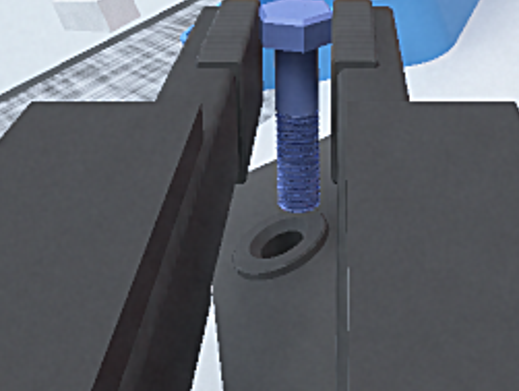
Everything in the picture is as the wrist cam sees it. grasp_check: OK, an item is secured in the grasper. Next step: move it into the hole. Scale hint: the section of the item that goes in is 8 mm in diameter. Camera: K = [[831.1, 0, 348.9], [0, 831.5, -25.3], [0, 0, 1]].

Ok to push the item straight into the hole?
Not yet. Tilt the item's tail end 19 degrees left and 6 degrees farther from the camera, pivoting on its tip. Shift the item 0.006 m left and 0.005 m farther from the camera. Then slide it straight in.
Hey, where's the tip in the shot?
(298, 202)
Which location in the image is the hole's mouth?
(278, 237)
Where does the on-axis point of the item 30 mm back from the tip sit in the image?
(296, 49)
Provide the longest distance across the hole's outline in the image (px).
46 px
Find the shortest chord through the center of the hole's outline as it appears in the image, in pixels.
23 px
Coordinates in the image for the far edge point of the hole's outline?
(274, 227)
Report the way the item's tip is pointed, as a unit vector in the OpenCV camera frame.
[0.00, 0.96, 0.28]
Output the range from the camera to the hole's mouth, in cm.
16.7 cm
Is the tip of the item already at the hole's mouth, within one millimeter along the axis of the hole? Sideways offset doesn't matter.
no
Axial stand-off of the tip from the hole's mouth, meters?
0.008 m
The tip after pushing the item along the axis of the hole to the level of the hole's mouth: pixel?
(313, 236)
